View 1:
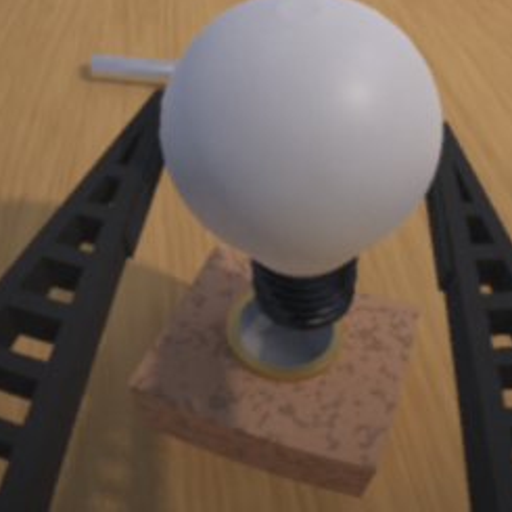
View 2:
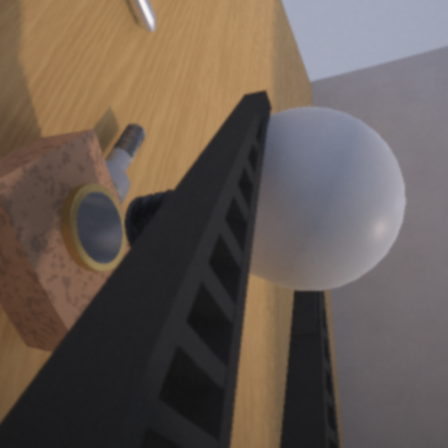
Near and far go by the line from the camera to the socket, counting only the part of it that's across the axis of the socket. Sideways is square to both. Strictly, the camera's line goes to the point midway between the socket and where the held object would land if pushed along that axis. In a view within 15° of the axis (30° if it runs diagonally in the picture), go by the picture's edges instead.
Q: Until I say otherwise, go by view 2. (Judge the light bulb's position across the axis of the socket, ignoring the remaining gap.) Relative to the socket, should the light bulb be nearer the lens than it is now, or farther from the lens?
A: Nearer
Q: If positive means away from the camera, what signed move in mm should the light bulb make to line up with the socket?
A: -3 mm
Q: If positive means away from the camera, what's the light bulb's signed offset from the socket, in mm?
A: +3 mm
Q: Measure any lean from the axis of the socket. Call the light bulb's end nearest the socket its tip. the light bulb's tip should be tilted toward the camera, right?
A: yes
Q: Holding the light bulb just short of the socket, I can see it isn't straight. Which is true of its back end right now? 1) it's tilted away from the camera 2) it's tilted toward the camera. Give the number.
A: 2
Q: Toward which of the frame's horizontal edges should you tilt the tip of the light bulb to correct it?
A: Toward the top edge
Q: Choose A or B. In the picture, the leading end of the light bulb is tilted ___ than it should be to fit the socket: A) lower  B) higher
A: A
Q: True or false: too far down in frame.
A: True
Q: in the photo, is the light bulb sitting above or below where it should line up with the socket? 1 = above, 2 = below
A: 2
